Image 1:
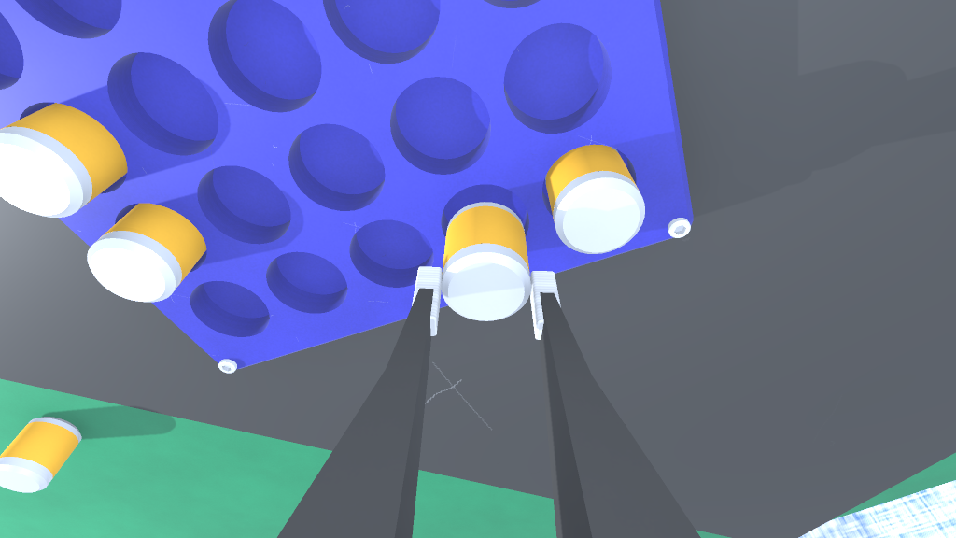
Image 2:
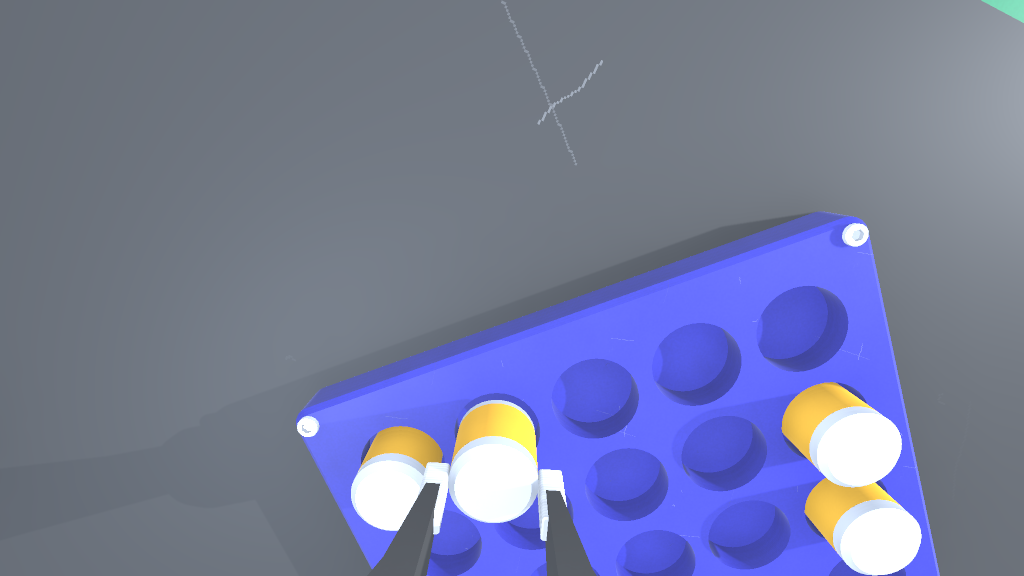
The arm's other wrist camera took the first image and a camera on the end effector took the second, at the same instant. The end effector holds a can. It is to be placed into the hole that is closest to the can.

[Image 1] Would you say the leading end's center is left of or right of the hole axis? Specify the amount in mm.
Right, 0.1 mm
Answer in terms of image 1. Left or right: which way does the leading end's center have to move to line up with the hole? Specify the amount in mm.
Left, 0.1 mm
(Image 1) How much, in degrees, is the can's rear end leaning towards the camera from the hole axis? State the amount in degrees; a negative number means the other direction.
0
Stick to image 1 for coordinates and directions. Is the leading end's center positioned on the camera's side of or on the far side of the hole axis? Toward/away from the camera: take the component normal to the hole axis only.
Far side
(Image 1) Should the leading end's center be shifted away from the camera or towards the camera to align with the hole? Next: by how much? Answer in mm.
Towards, 1.7 mm
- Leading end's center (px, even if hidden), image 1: (485, 232)
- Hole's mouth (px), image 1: (485, 223)
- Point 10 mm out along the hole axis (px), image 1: (485, 241)
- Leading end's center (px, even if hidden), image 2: (496, 431)
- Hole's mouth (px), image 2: (497, 432)
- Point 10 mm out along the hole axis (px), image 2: (496, 448)
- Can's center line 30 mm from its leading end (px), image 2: (493, 488)
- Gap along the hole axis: 2.6 mm
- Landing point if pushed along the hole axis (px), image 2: (497, 427)
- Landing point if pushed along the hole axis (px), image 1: (485, 228)
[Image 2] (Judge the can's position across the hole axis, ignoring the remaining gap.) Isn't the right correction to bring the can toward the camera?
No
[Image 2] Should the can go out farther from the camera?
Yes
